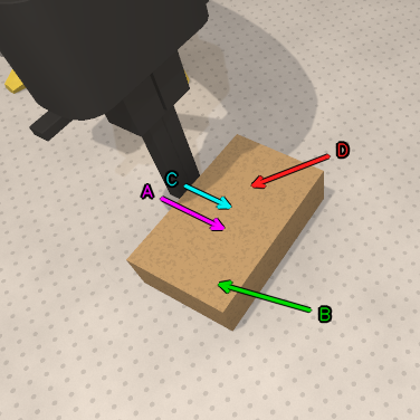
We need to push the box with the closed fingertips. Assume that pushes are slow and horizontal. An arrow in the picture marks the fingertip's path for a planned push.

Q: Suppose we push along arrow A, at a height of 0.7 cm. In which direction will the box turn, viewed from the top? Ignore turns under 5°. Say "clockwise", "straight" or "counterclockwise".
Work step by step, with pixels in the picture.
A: The push goes from (162, 198) to (221, 227).
In the picture, it goes mostly right.
The center of mass is at (235, 226). Projected to the push's height, it's at (237, 232).
The push's line passes through the center of mass.
Pushing right, through the center of mass, slides it with almost no turn.
Answer: straight
